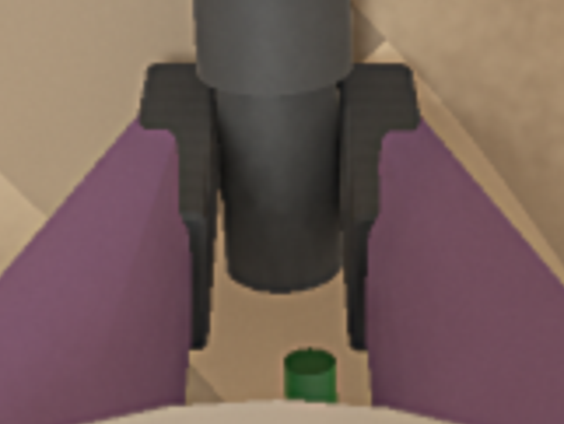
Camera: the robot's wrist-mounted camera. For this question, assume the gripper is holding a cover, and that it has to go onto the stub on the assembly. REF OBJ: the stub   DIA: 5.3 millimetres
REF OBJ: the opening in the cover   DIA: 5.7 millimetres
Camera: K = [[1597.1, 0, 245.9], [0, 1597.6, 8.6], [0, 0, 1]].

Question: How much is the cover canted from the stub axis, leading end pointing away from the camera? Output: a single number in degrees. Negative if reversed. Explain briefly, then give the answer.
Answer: If it were straight, the cover would be seen about 63° from end-on
It's seen about 63° from end-on
Its back end leans 63 - 63 = 0°
Answer: 0
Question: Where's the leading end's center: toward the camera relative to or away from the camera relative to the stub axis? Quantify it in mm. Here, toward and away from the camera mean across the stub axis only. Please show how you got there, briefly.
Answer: Leading end at [284, 266], stub at [309, 361]
Gap along the axis ≈ 8.6 mm
Pushed straight on, it lands at [288, 342]
Its miss has a component of 20.2 px away from the camera
Scale that way ≈ 5.11 px/mm
Offset = 20.2 / 5.11 = 4.0 mm
Answer: Away, 4.0 mm
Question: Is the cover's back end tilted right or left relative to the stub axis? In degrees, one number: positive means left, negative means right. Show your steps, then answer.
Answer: Leading end at [284, 266]
20 mm back along its center line: [275, 81]
If it were straight, that would be at [275, 81]
The difference has a component of 0.2 px left
At about 10.32 px/mm, that's 0.2 / 10.32 = 0.0 mm
Its back end leans asin(0.0 / 20) = 0° that way
Answer: 0
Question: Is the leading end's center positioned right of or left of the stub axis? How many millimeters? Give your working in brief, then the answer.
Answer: Leading end at [284, 266], stub at [309, 361]
Gap along the axis ≈ 8.6 mm
Pushed straight on, it lands at [288, 342]
Its miss has a component of 20.6 px left
Scale that way ≈ 9.87 px/mm
Offset = 20.6 / 9.87 = 2.1 mm
Answer: Left, 2.1 mm
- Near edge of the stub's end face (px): [310, 375]
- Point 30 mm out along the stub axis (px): [297, 81]
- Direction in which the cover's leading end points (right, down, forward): [0.05, 0.95, 0.31]
